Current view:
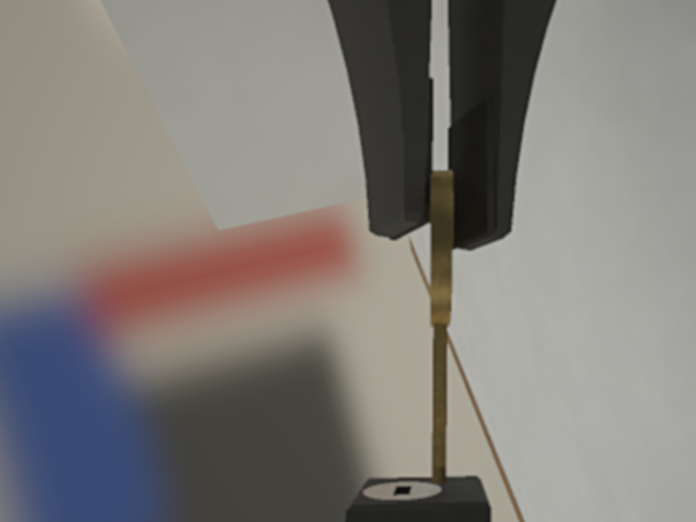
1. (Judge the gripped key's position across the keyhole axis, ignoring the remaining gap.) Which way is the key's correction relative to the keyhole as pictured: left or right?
Left
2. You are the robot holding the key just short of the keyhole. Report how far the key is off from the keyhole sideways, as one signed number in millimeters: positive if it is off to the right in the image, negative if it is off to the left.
+6 mm
